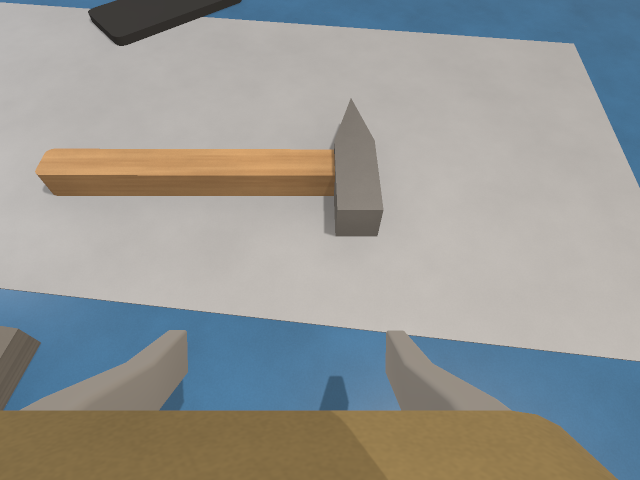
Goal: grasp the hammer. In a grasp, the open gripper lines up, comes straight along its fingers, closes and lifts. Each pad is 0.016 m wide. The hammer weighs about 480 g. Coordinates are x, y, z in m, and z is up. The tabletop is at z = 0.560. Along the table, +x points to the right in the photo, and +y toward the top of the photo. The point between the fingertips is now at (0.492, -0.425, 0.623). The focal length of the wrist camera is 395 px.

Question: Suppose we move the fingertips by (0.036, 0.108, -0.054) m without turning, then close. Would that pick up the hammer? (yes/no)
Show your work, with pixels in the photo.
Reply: Open fingertips: (302, 209) and (414, 210)
Their height above the table: 0.009 m
Way in: clear.
The fingers overlap it by 0.022 m from their tips.
Width at the pads: 0.026 m
Once gripped, the pads press on it head-on.
Weight: about 480 g
Center of mass: (336, 173)
The pads can hold that.
Answer: yes

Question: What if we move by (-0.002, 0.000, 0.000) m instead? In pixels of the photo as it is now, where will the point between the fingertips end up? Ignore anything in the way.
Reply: (282, 352)

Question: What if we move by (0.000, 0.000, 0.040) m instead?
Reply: (278, 304)

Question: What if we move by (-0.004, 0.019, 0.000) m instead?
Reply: (278, 303)

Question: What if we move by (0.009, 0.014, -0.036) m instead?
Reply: (312, 347)

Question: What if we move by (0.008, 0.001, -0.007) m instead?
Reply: (309, 355)

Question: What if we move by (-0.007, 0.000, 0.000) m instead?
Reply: (267, 352)

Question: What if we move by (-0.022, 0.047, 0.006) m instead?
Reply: (237, 233)
